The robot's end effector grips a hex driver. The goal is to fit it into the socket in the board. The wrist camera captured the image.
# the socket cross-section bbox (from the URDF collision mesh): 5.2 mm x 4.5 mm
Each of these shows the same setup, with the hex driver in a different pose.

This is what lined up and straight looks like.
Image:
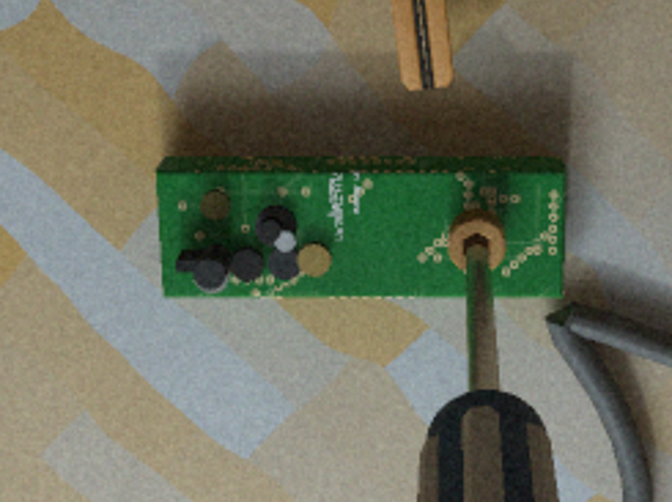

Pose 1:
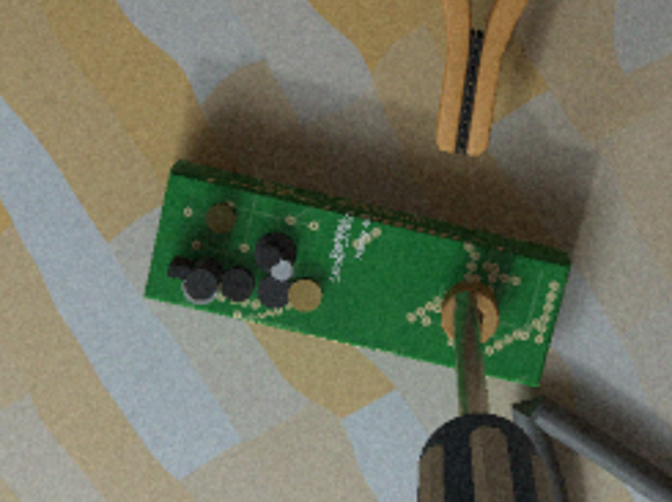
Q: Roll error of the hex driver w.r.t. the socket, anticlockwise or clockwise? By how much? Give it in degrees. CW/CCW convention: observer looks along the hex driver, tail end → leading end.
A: 0°
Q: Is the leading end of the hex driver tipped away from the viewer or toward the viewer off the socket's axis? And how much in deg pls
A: 0°
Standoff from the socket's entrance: 1.1 mm

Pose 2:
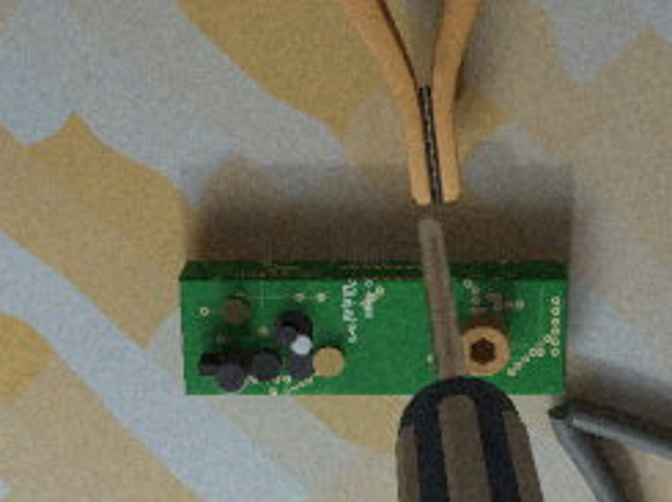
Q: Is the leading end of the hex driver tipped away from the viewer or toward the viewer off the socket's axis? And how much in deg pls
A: Toward, 2°
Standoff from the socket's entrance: 13.7 mm

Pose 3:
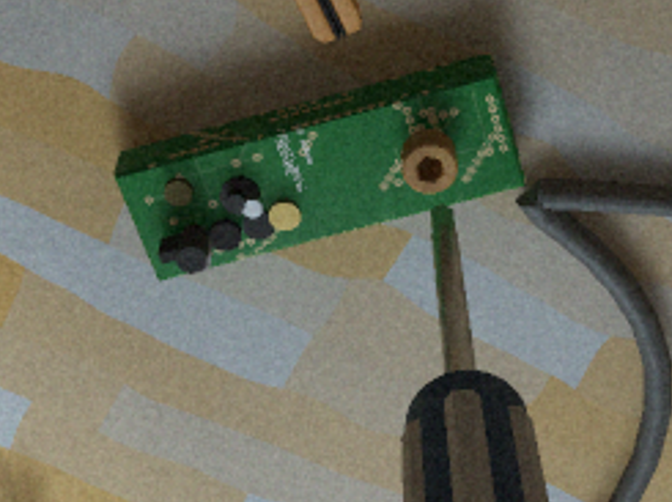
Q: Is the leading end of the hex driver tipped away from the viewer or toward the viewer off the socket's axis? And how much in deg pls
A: Away, 9°
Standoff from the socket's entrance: 18.6 mm

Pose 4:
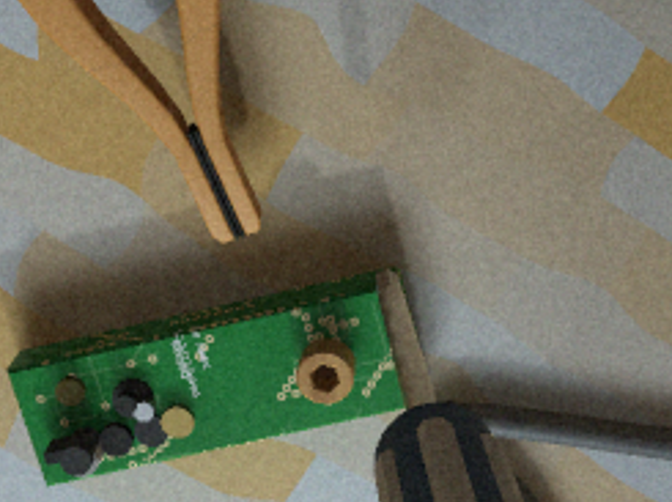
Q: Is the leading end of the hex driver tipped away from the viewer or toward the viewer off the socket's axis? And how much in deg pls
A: Away, 3°
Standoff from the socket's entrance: 0.4 mm

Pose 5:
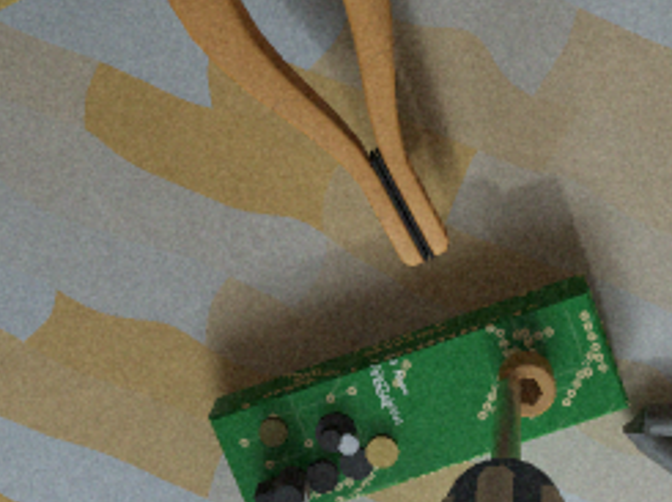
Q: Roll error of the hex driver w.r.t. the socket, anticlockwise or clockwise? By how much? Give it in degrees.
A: Clockwise, 20°
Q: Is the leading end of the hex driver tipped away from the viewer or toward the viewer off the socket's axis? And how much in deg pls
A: Away, 9°
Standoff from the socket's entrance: 0.4 mm

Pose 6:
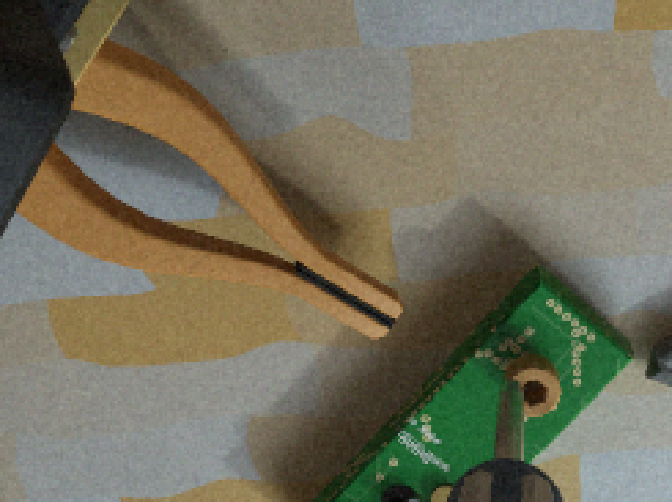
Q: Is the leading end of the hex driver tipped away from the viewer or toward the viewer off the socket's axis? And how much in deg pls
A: Away, 11°
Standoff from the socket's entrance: 13.6 mm
